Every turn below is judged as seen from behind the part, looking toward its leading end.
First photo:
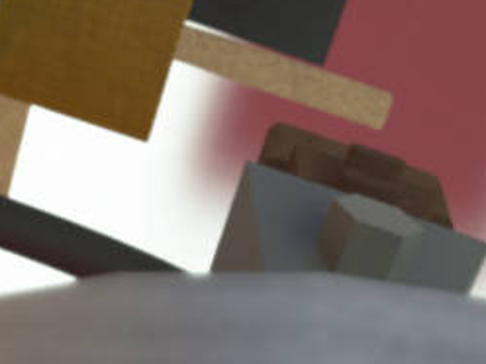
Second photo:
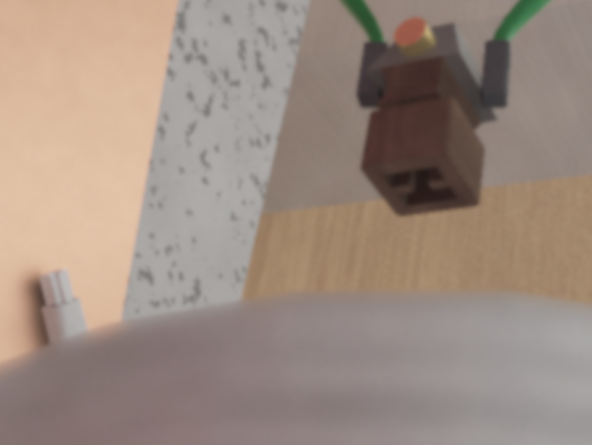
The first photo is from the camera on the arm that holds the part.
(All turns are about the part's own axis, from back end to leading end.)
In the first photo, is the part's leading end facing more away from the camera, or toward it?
Away

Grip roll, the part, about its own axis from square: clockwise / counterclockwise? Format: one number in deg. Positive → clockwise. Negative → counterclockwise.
15.7

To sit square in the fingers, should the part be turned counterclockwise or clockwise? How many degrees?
Counterclockwise, 15.7°
